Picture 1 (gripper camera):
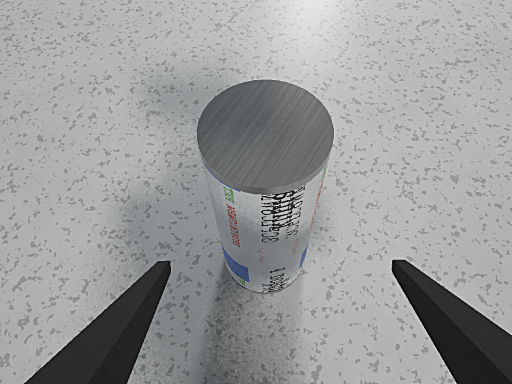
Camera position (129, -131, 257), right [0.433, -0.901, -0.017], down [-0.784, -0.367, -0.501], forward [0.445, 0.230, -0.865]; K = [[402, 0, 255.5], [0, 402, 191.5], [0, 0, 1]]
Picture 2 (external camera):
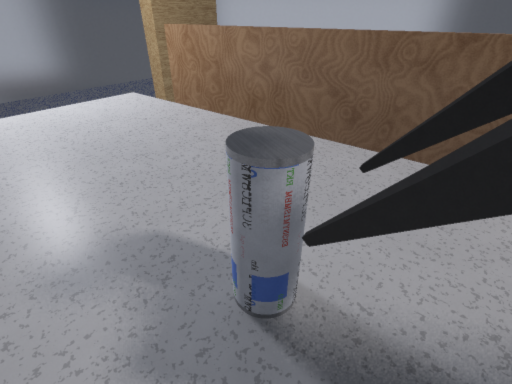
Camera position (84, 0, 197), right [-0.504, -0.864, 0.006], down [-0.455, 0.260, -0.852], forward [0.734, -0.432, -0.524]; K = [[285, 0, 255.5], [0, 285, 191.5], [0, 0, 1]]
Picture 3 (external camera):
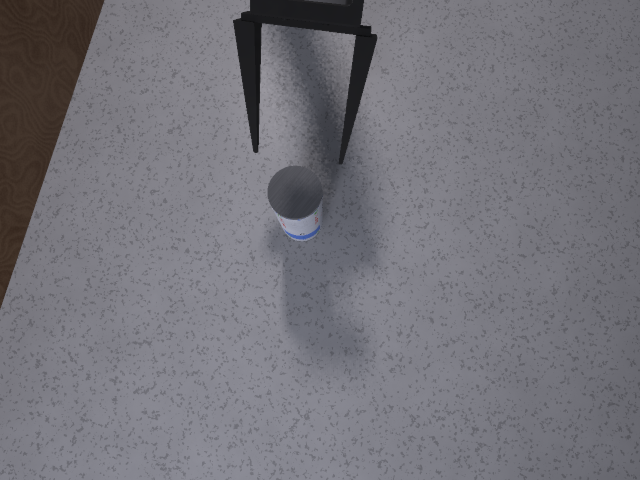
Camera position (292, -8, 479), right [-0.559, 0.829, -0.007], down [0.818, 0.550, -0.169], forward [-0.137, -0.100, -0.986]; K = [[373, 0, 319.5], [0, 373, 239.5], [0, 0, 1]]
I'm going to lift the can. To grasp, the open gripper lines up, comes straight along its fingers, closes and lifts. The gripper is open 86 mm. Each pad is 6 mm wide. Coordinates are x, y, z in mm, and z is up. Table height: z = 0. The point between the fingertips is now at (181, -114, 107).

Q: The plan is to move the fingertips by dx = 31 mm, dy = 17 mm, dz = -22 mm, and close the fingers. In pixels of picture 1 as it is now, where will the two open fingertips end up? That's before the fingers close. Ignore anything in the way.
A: (184, 211) and (363, 210)

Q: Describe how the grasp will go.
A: It's held firmly, and lifts cleanly.

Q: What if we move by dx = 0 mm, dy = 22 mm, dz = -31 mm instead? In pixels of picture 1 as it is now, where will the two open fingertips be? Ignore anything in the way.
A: (144, 269) and (327, 268)

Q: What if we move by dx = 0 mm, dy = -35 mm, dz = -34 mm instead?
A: (253, 324) and (448, 323)

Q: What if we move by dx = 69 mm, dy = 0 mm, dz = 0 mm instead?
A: (249, 137) and (434, 135)

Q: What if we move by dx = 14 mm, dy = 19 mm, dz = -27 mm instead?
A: (163, 244) and (345, 243)
